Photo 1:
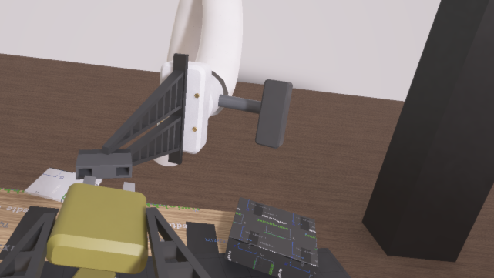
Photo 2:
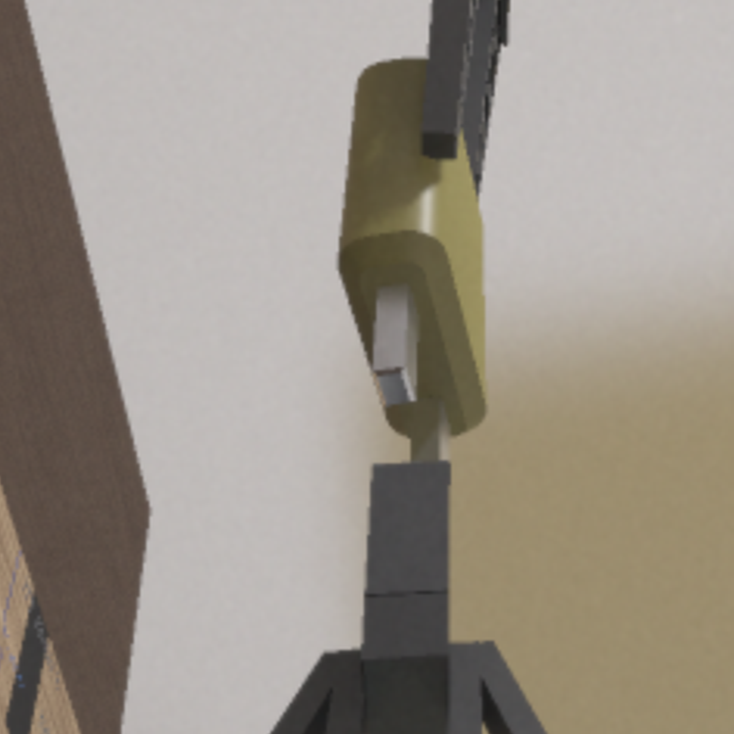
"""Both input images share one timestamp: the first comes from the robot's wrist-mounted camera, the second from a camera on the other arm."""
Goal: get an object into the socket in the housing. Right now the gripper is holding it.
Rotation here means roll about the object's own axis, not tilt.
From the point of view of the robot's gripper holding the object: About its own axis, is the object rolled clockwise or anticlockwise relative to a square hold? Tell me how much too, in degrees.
Clockwise, 11 degrees

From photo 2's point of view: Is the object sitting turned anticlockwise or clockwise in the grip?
Anticlockwise

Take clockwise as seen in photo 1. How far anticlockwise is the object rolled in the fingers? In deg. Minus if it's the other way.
-11
